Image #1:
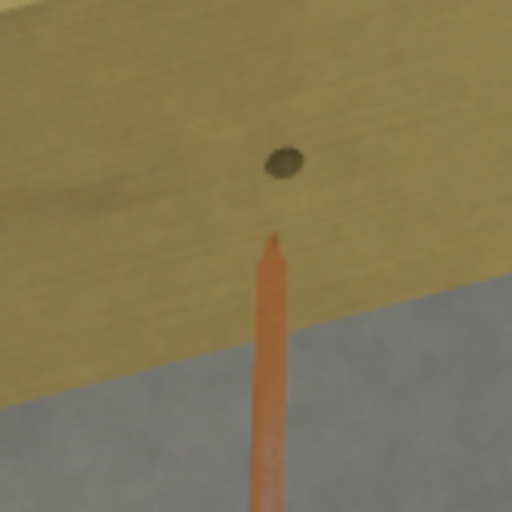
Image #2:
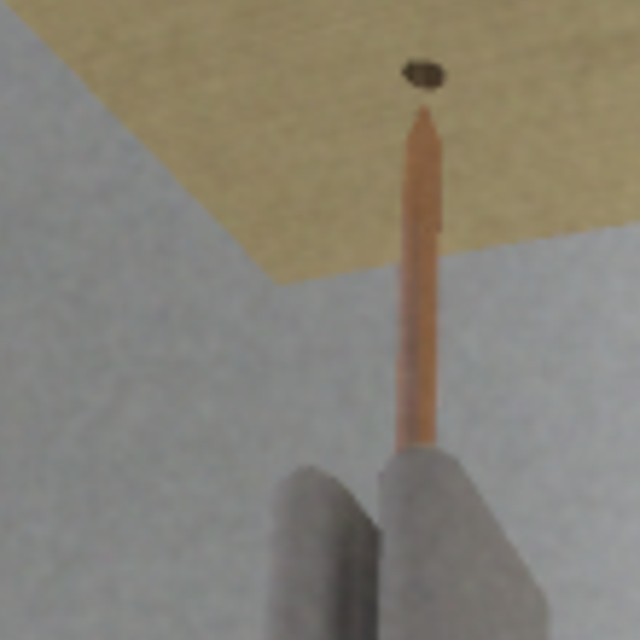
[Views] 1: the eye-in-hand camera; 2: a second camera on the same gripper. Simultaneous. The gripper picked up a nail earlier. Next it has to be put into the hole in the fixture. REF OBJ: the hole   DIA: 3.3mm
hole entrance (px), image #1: [284, 163]
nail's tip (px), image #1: [272, 233]
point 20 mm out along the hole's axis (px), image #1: [338, 355]
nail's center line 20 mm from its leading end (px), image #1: [268, 436]
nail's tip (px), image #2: [424, 106]
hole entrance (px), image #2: [424, 74]
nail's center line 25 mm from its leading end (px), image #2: [416, 392]
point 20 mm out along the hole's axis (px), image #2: [360, 293]
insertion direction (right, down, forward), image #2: [0.20, -0.90, 0.39]
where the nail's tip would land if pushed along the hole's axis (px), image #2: [439, 53]
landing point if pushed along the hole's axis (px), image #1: [260, 186]
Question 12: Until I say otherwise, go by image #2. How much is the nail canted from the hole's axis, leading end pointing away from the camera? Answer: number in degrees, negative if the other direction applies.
6
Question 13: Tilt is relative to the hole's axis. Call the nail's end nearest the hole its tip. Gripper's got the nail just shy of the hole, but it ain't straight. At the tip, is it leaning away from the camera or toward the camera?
Away
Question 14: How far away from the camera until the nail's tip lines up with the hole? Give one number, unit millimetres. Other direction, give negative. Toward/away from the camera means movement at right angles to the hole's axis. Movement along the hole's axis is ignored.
3
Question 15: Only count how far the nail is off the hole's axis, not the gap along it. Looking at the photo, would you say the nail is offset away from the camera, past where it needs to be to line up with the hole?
No
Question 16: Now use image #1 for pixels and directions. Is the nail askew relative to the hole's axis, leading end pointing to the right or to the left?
right
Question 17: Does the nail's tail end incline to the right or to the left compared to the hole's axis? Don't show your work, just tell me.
left
